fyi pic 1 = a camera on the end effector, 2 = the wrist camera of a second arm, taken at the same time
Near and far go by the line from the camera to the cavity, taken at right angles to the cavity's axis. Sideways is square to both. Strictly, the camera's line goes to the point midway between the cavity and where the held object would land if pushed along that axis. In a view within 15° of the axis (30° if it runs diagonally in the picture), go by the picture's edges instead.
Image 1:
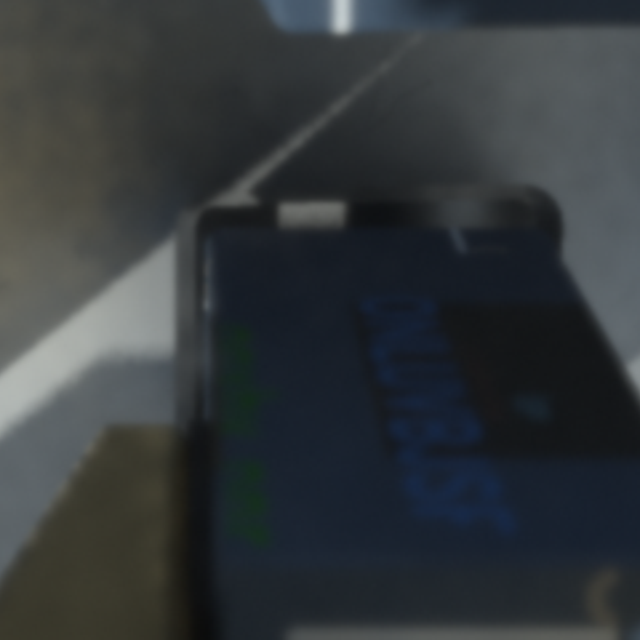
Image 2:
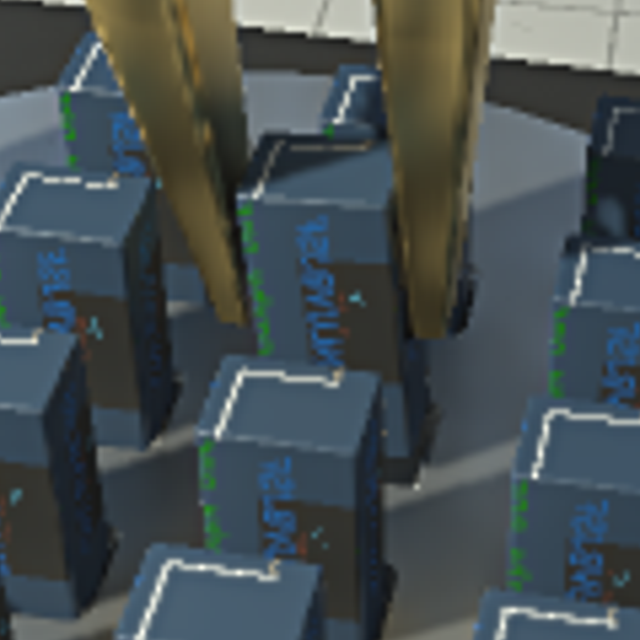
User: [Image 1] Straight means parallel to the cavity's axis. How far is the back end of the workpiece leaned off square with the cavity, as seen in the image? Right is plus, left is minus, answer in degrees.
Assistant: -4°

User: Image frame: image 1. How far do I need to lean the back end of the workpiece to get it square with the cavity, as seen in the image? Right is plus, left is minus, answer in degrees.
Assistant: 4°

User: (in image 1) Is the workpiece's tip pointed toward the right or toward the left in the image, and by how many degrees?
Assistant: Toward the right, 4°
